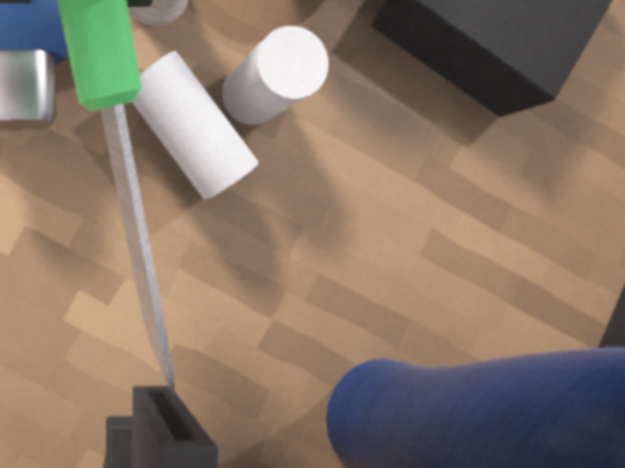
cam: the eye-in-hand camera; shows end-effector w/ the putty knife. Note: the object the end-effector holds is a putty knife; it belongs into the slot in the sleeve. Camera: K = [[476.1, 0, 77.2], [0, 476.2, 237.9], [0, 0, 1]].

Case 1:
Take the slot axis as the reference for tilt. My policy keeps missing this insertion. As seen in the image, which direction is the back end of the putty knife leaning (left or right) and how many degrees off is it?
Left, 10 degrees

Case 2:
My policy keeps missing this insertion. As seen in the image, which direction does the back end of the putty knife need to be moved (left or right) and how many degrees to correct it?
Right, 10 degrees

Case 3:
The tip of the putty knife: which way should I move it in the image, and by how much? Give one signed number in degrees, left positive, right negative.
10°

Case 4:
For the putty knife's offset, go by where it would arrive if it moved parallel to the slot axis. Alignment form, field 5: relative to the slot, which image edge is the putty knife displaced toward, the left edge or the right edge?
Left edge

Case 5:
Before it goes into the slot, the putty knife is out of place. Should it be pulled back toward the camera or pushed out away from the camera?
Pulled back

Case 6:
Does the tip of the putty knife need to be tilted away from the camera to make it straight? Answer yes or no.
no

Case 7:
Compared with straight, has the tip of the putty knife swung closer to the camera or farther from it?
farther
